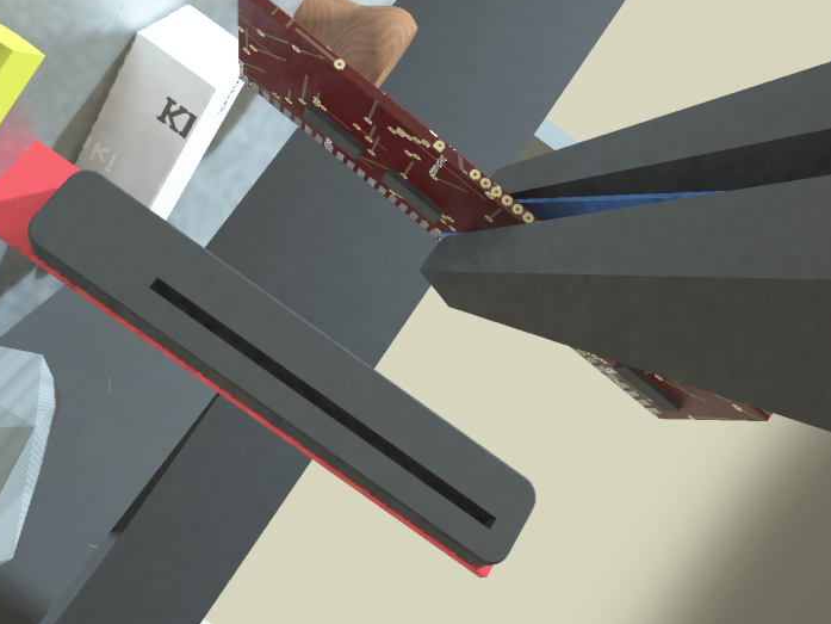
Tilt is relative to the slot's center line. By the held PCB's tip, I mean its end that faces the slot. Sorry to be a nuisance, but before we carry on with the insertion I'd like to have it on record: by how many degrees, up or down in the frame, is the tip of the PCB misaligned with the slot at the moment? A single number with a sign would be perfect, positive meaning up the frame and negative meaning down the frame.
+10°
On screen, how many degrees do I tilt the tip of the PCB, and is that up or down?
10°, down
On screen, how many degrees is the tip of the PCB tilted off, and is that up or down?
10°, up
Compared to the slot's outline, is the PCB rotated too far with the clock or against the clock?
with
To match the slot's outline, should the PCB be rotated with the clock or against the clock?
against
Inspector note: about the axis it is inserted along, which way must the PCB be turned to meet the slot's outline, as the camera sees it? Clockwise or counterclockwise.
counterclockwise
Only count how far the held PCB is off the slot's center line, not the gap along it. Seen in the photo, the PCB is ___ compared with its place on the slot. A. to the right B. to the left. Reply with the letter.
A
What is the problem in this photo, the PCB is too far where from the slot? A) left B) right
B
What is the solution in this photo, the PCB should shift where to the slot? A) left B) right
A
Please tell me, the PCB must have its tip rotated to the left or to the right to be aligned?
To the left.
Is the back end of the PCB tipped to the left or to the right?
left
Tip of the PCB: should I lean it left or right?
Left.
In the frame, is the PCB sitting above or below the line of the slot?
Above
